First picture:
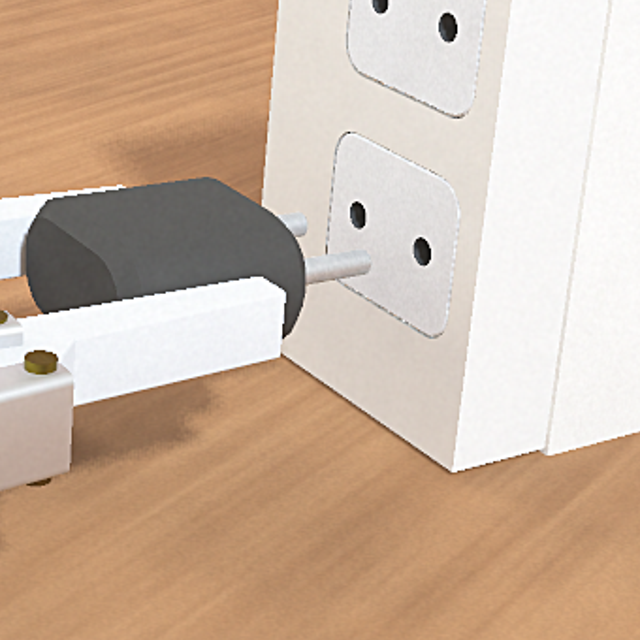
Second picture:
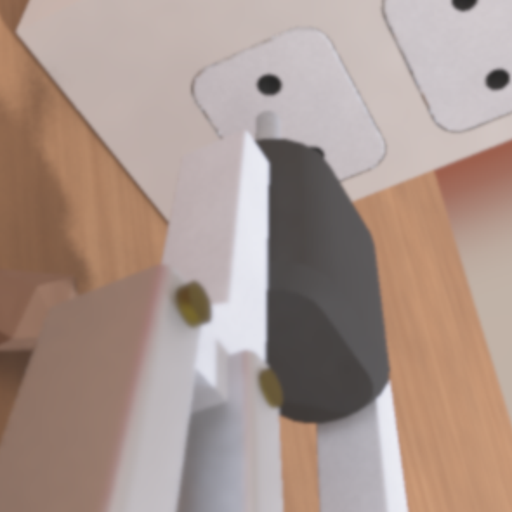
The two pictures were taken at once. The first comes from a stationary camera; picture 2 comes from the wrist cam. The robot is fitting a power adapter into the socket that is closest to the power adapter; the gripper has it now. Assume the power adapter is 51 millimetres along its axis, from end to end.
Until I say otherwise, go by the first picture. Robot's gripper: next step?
It's lined up and straight, so push it straight in.
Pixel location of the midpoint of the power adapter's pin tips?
(333, 242)
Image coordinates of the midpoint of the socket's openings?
(389, 233)
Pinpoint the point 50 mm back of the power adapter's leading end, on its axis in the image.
(76, 284)
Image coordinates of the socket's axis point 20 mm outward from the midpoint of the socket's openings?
(296, 248)
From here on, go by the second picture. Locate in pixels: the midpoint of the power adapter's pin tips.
(291, 156)
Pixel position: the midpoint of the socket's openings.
(291, 121)
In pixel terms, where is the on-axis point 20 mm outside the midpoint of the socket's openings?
(293, 183)
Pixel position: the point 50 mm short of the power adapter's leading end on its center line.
(295, 355)
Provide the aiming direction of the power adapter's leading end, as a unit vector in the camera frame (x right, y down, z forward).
[-0.05, -0.67, 0.74]
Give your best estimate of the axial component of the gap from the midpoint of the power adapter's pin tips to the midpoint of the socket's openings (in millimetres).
12.0 mm
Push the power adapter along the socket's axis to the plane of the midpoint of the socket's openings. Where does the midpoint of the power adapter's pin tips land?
(290, 120)
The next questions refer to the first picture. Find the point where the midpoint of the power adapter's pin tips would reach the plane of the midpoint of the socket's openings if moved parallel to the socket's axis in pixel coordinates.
(388, 232)
